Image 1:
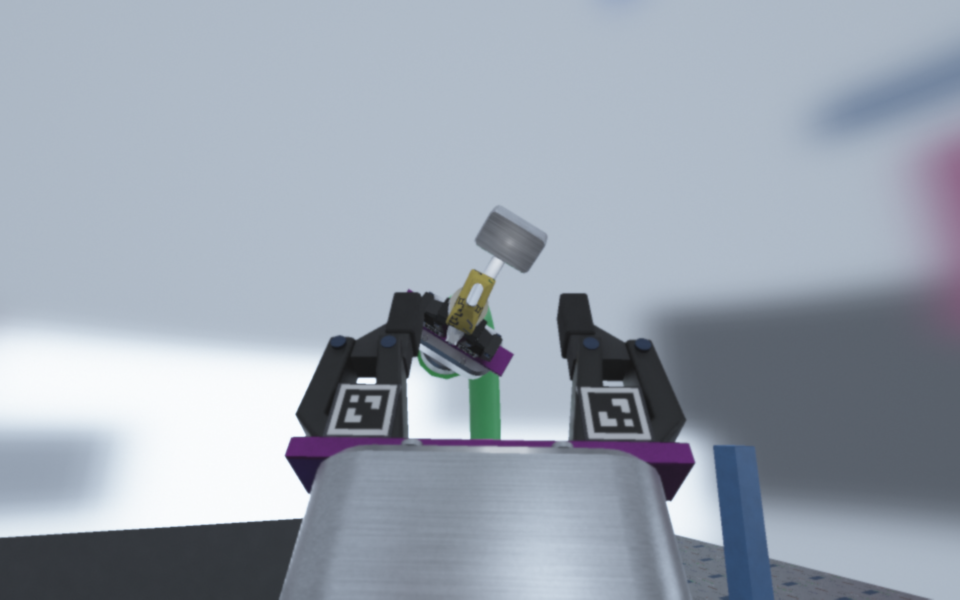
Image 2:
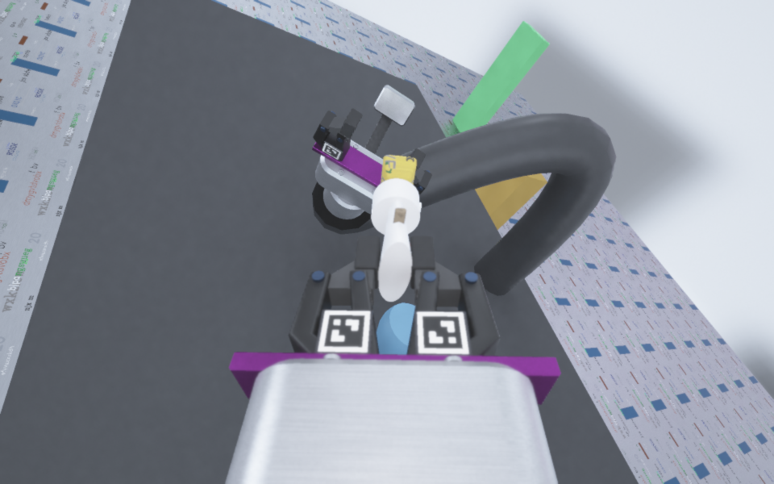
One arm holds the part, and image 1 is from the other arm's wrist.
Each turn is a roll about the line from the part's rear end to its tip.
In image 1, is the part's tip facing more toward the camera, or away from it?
Toward

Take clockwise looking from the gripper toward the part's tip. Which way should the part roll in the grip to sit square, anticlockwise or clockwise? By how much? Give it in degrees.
Anticlockwise, 7°

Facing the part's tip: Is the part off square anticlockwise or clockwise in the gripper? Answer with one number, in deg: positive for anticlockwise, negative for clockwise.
7

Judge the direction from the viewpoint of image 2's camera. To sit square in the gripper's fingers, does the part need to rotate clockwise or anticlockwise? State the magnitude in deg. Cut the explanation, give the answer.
Anticlockwise, 7°
